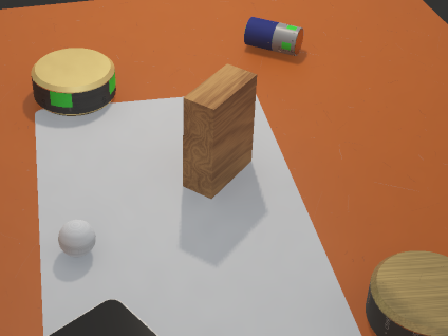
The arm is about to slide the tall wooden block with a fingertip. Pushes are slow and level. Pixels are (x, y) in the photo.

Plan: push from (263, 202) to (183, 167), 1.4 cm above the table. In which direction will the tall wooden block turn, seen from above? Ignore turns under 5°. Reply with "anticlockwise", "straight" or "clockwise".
clockwise
